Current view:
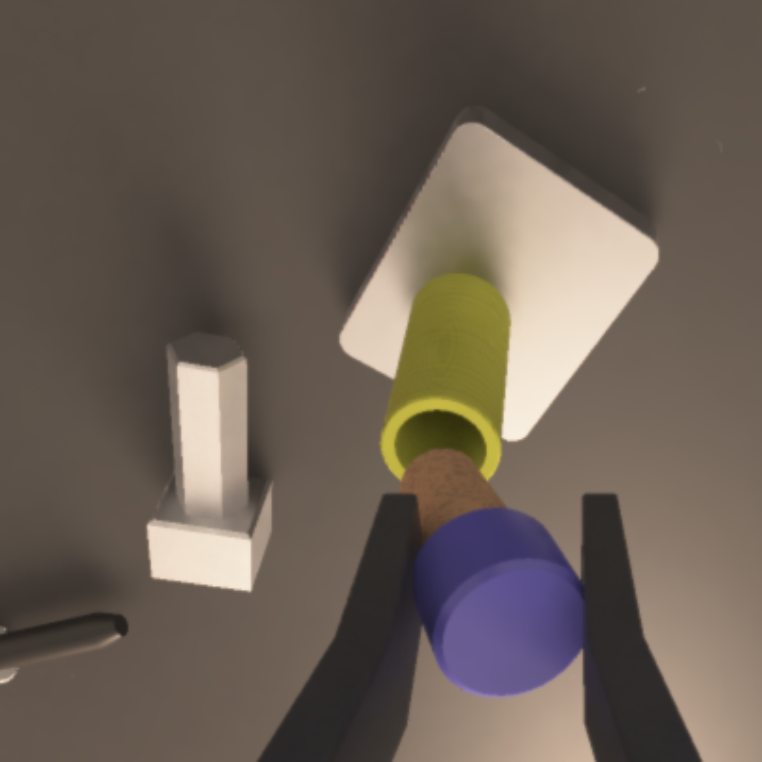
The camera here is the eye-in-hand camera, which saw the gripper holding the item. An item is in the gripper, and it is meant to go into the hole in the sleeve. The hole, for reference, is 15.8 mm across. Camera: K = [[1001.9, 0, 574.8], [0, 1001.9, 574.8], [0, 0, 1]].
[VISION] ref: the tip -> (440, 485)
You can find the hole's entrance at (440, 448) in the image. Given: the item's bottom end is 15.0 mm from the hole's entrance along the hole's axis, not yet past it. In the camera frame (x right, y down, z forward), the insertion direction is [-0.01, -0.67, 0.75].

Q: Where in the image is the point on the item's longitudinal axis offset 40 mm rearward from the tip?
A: (510, 623)
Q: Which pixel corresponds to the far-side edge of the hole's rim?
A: (435, 485)
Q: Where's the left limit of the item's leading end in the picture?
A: (400, 484)
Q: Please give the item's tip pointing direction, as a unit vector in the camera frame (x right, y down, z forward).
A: [-0.33, -0.51, 0.80]
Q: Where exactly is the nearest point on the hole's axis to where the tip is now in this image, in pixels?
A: (432, 502)
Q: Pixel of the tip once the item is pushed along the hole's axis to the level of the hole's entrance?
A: (448, 432)
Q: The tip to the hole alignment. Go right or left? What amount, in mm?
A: Left, 0.9 mm
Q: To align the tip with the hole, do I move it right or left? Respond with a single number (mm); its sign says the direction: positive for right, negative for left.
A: -0.9
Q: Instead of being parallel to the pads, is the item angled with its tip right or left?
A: Left
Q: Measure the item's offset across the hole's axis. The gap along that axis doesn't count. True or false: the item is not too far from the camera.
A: True
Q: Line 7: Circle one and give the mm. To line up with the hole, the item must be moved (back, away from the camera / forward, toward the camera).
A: Back, away from the camera, 3.6 mm
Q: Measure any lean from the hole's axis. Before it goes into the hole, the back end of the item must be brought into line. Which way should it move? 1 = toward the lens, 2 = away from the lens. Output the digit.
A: 2
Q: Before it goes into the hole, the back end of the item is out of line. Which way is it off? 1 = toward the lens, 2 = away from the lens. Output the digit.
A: 1
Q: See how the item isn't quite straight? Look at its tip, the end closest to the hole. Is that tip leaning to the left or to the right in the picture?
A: Left
